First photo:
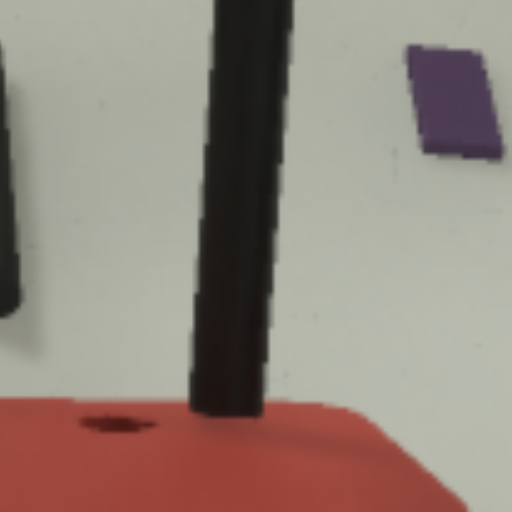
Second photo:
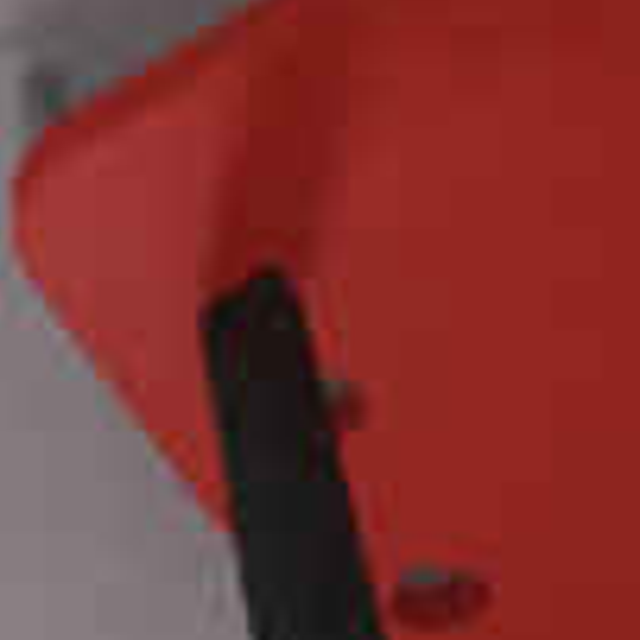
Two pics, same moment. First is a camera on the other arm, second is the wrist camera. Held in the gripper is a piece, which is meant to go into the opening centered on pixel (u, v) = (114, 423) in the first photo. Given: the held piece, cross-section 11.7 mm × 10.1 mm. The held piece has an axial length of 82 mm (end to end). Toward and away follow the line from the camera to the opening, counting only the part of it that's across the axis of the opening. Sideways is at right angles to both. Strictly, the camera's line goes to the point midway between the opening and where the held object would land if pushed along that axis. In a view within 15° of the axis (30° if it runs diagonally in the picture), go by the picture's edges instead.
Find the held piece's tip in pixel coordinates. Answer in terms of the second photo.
(251, 323)
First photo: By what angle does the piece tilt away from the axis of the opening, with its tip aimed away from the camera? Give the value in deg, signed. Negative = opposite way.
0
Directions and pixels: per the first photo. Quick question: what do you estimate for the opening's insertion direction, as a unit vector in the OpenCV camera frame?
[-0.03, 0.97, 0.24]
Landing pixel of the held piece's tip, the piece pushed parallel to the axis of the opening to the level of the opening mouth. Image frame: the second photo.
(248, 308)
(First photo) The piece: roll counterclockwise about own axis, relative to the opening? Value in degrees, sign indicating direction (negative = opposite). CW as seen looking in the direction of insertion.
-40
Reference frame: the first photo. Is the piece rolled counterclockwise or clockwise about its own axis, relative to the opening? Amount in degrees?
clockwise, 40 deg
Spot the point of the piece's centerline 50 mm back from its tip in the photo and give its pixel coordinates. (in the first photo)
(242, 87)
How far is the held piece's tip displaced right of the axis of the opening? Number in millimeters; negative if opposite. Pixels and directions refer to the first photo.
16.2
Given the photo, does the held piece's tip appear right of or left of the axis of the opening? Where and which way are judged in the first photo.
right
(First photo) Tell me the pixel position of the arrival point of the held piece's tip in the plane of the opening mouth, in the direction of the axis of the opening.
(219, 425)
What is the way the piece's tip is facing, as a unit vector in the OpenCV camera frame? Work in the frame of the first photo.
[-0.03, 0.97, 0.24]
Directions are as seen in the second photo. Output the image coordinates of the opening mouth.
(311, 415)
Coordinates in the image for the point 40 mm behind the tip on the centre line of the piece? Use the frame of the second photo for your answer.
(312, 617)
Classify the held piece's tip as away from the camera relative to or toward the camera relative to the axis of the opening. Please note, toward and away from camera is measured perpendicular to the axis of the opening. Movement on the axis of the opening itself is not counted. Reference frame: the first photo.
away
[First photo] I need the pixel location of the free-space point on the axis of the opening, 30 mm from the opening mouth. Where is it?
(124, 233)
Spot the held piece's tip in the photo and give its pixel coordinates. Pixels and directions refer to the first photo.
(220, 409)
